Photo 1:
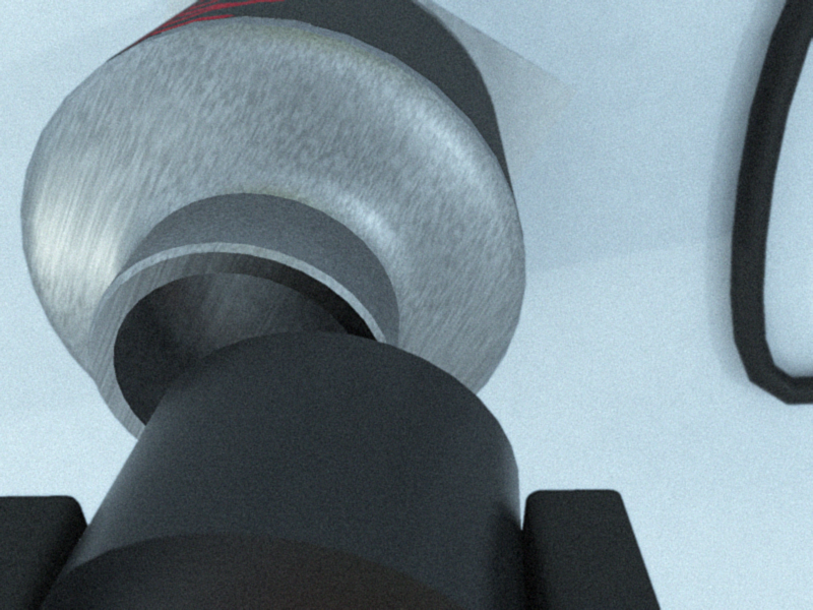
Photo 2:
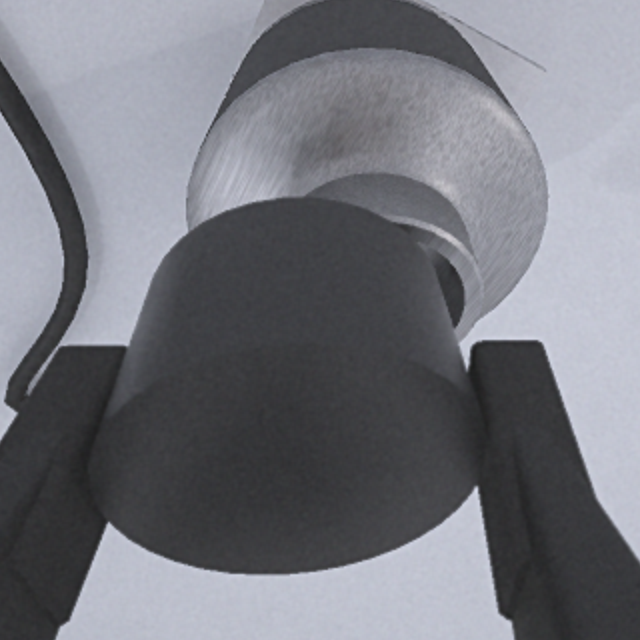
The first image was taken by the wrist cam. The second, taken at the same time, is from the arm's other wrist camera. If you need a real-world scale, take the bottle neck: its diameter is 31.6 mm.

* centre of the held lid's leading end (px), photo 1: [333, 480]
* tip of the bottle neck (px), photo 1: [241, 381]
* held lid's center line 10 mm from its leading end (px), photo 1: [312, 566]
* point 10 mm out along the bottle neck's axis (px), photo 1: [215, 451]
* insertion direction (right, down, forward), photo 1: [0.03, -0.54, 0.84]
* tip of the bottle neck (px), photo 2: [376, 307]
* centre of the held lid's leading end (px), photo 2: [299, 317]
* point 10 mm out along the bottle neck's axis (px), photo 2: [380, 362]
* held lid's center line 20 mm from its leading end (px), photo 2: [298, 468]
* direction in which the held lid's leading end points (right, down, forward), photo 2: [-0.12, -0.53, 0.84]
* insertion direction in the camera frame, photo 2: [-0.06, -0.54, 0.84]
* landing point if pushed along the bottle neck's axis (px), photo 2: [303, 278]
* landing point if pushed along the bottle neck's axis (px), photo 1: [341, 427]

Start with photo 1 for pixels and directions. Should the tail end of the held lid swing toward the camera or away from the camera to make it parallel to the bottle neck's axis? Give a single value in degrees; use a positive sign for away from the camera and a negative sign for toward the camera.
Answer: -1

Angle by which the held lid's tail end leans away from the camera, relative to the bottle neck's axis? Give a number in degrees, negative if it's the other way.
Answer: 1

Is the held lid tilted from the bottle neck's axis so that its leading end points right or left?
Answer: right

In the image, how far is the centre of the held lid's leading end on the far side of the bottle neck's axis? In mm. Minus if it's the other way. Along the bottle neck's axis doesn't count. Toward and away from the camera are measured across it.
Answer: 3.1

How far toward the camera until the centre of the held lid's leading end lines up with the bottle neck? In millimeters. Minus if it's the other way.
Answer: 3.1

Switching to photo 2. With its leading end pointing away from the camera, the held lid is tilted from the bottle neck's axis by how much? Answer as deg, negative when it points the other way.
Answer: 0
